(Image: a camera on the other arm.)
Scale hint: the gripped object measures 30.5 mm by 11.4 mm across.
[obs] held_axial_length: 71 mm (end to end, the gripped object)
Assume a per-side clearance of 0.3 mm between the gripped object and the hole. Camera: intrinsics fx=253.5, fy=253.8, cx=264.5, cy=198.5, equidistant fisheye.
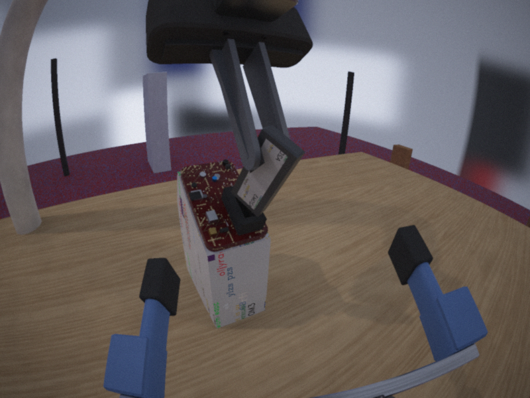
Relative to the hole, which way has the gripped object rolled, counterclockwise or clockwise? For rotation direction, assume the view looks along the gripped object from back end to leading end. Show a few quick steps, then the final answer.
Across its leading end, its midline runs from [235, 191] to [259, 213]
Matched to the hole, that would run from [241, 189] to [254, 216]
So it's rolled about 27° counterclockwise
Answer: counterclockwise
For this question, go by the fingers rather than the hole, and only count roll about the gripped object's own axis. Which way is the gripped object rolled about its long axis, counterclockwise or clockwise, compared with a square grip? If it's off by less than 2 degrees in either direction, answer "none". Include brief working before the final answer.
Across its leading end, its midline runs from [235, 191] to [259, 213]
Square in the fingers, that would run from [241, 189] to [254, 216]
So it's rolled about 26° counterclockwise
Answer: counterclockwise
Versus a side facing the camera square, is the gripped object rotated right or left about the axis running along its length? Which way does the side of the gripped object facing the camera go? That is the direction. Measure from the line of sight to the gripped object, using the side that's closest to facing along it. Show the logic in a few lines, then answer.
Across its leading end, its midline runs from [235, 191] to [259, 213]
Square to the camera, that would run from [233, 193] to [262, 210]
So it's rolled about 16° left
Answer: left
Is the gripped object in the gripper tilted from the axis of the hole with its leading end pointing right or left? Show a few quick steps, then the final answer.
Leading end at [247, 202]
50 mm back along its center line: [271, 161]
If it were straight, that would be at [262, 157]
The difference has a component of 9.7 px right
At about 1.42 px/mm, that's 9.7 / 1.42 = 6.8 mm
Its back end leans asin(6.8 / 50) = 8° that way, so its leading end points left
Answer: left
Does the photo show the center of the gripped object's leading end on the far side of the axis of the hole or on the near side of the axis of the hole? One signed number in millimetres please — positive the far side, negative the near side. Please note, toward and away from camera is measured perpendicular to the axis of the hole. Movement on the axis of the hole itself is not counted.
-8.9
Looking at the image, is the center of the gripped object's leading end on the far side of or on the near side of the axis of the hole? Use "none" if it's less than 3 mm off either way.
near side
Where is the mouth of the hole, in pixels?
[244, 202]
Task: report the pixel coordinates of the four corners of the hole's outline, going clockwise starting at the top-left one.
[232, 191], [244, 189], [257, 214], [245, 217]
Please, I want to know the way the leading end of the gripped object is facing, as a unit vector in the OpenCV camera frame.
[-0.39, 0.59, 0.71]
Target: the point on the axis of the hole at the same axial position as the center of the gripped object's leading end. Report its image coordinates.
[247, 193]
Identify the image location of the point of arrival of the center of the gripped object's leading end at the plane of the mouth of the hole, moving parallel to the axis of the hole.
[244, 210]
